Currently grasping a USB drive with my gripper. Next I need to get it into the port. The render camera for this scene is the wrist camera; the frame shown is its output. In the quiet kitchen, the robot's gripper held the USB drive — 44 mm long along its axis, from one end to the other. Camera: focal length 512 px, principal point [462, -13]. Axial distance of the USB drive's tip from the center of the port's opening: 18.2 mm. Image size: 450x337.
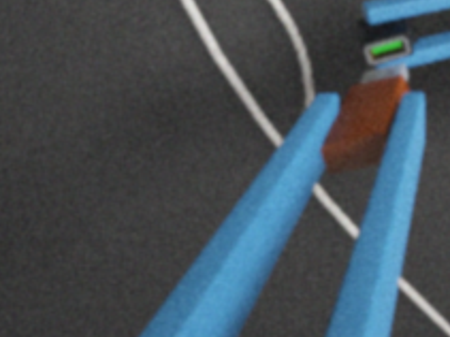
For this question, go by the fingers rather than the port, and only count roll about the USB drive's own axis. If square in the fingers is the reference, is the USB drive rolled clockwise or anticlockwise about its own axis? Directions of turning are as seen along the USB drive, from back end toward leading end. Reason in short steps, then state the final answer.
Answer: Across its leading end, its midline runs from [367, 78] to [406, 69]
Square in the fingers, that would run from [366, 74] to [407, 73]
So it's rolled about 14° anticlockwise
=> Anticlockwise

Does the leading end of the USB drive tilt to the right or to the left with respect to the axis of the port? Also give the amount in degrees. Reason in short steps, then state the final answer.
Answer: Leading end at [386, 74]
30 mm back along its center line: [368, 122]
If it were straight, that would be at [385, 127]
The difference has a component of 17.4 px to the left
At about 4.18 px/mm, that's 17.4 / 4.18 = 4.2 mm
Its back end leans asin(4.2 / 30) = 8° that way, so its leading end points to the right
=> Right, 8°

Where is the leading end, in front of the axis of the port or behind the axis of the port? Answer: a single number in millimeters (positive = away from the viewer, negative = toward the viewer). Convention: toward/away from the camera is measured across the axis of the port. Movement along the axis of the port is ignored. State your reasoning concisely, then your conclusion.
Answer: Leading end at [386, 74], port at [387, 50]
Gap along the axis ≈ 18.2 mm
Pushed straight in, it lands at [387, 50]
Its miss has a component of 0.3 px toward the viewer
Scale that way ≈ 2.8 px/mm
Offset = 0.3 / 2.8 = 0.1 mm
=> -0.1

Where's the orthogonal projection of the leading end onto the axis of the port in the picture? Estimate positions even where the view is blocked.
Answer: [387, 74]
